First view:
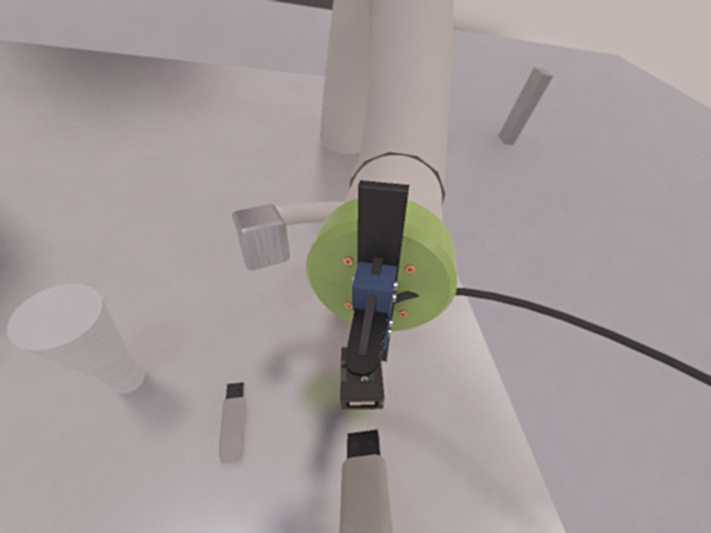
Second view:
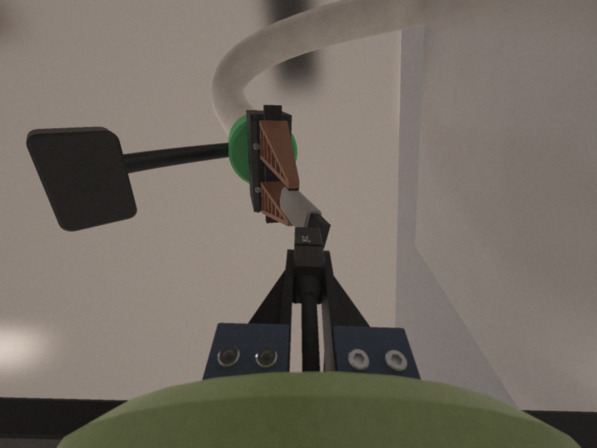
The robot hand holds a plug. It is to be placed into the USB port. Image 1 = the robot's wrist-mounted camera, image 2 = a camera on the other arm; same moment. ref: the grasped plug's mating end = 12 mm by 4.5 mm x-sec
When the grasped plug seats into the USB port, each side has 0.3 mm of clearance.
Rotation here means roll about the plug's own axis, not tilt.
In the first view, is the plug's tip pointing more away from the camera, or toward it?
Away
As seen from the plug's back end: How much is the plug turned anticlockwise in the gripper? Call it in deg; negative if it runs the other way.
11
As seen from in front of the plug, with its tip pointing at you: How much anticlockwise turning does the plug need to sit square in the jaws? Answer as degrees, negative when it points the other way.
11
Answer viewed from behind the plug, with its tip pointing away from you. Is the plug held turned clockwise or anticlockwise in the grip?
Anticlockwise
